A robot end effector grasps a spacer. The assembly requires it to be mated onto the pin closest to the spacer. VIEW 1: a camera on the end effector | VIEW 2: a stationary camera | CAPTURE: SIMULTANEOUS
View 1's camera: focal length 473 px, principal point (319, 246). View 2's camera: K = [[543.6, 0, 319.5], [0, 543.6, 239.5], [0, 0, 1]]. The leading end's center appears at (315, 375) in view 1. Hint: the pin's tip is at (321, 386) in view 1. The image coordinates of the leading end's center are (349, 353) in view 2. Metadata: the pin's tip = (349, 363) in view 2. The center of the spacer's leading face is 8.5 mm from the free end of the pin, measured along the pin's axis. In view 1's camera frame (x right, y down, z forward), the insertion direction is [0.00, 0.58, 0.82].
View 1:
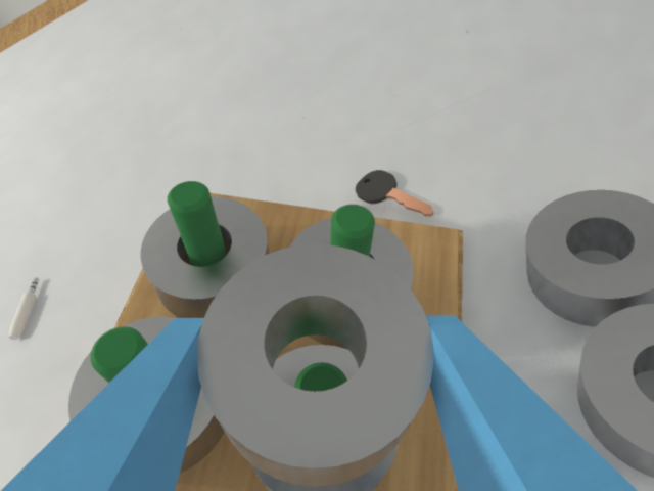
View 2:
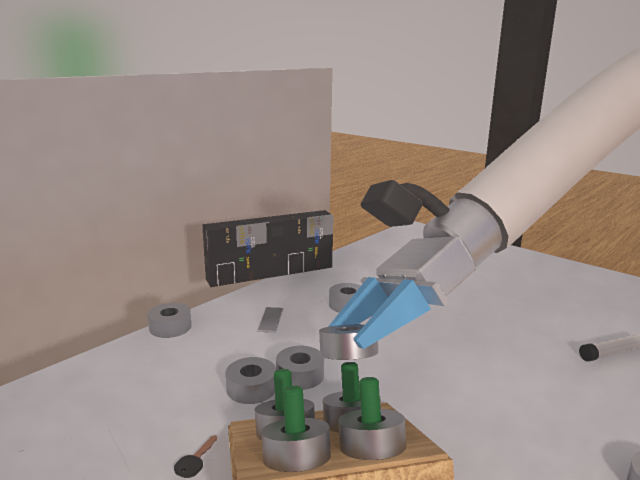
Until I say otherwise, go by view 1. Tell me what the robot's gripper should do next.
It's lined up and straight, so push it straight on.

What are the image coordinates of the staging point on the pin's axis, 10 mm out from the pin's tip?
(322, 373)

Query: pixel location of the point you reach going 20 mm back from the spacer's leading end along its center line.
(315, 342)

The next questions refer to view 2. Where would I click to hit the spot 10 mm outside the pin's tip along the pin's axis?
(348, 351)

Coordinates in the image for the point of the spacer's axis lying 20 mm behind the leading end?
(348, 330)

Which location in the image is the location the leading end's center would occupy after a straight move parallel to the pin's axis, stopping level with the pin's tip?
(350, 363)

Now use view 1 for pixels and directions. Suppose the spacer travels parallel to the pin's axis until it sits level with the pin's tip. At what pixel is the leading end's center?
(315, 387)
